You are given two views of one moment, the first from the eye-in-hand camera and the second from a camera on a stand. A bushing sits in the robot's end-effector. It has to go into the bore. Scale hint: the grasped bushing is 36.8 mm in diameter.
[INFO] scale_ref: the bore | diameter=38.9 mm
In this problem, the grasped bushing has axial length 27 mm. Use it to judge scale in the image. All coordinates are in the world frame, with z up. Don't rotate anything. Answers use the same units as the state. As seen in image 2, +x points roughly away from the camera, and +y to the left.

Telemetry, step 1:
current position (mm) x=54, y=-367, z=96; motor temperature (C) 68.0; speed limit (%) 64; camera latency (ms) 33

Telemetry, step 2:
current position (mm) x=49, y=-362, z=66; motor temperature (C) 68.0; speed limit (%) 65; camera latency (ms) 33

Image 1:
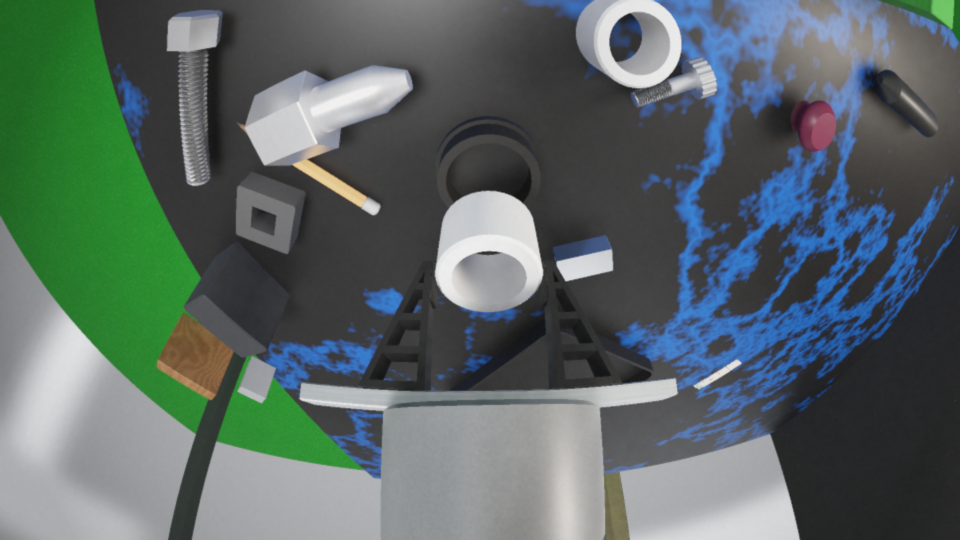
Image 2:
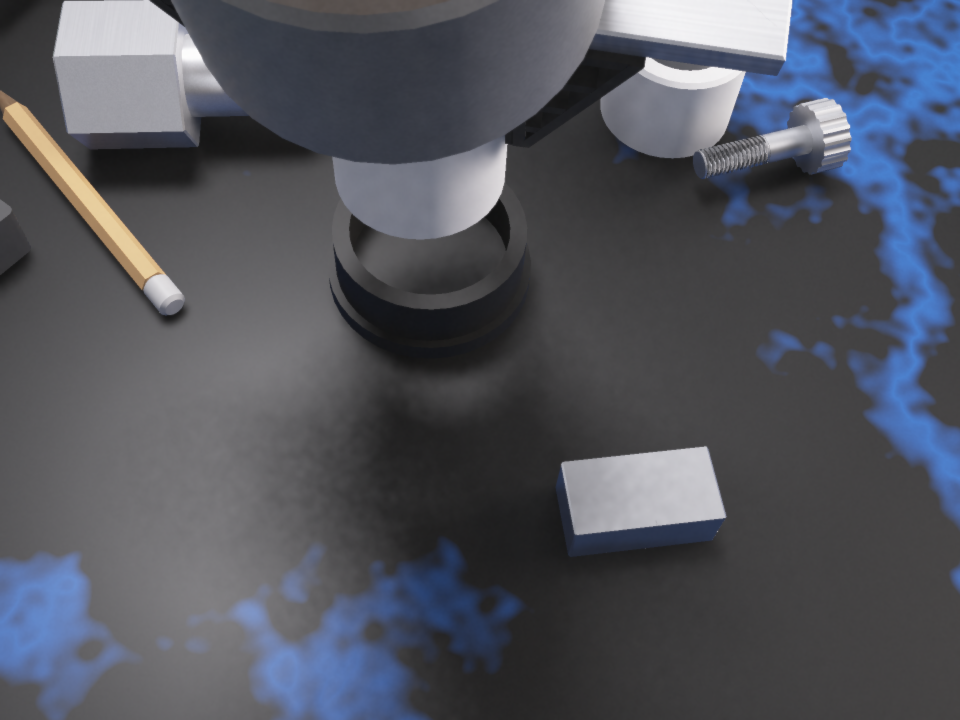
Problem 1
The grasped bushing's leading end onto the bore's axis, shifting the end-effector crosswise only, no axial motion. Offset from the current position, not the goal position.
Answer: x=6, y=-2, z=0

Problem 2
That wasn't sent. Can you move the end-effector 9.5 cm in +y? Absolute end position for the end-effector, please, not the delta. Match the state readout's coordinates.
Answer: x=49, y=-267, z=66

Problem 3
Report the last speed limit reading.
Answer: 65%

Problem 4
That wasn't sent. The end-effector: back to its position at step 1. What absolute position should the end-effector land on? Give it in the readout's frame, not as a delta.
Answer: x=54, y=-367, z=96
